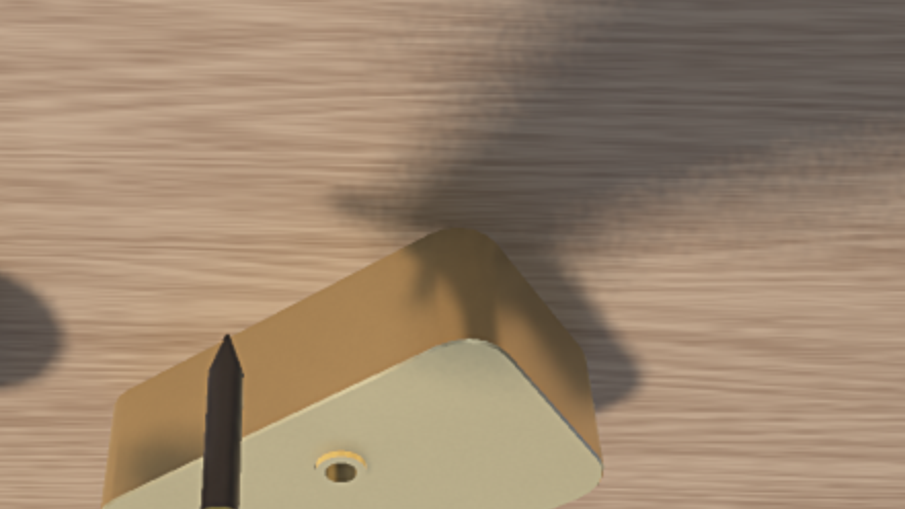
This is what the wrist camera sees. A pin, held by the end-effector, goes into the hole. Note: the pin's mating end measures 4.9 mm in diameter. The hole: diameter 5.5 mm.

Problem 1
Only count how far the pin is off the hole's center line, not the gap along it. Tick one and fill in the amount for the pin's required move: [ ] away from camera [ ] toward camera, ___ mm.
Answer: Away from camera, 40.2 mm
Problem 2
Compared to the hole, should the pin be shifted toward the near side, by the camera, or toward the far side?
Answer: Toward the far side, 40.2 mm.
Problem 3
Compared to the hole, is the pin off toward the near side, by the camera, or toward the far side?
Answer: Toward the near side, 40.2 mm.
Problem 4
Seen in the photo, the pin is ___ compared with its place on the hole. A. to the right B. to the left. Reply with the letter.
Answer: B
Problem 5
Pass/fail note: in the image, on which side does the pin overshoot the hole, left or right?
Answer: Left
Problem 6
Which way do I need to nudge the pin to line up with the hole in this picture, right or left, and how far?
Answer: Right, 17.9 mm
